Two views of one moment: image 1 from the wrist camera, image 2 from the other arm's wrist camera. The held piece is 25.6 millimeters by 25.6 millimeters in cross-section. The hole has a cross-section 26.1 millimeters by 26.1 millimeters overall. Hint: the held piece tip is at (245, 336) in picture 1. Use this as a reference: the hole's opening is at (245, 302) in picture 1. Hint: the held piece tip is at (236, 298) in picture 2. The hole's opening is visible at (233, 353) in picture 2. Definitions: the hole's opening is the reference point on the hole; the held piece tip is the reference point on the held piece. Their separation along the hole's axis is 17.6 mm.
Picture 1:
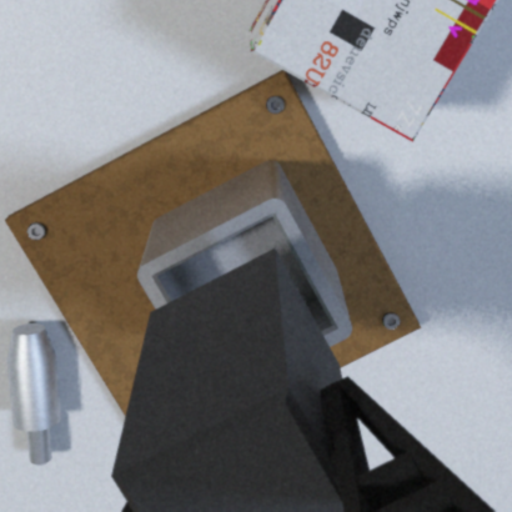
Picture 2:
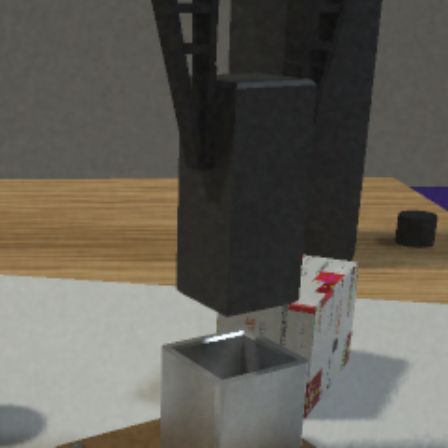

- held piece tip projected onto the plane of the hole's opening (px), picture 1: (245, 302)
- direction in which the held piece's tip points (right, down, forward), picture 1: [-0.02, -0.23, 0.97]
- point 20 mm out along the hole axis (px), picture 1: (245, 340)
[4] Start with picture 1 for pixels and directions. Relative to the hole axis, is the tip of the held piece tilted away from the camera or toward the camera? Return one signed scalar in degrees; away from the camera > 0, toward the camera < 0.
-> 0
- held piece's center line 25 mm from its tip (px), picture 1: (246, 394)
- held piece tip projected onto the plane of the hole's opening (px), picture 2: (233, 353)
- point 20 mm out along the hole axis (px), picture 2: (236, 290)
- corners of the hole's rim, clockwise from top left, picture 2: (173, 347), (242, 332), (295, 359), (222, 378)
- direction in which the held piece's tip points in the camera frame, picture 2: [-0.01, 0.91, 0.41]
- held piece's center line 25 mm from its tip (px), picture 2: (240, 213)
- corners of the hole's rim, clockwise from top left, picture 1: (156, 277), (272, 217), (333, 327), (219, 384)
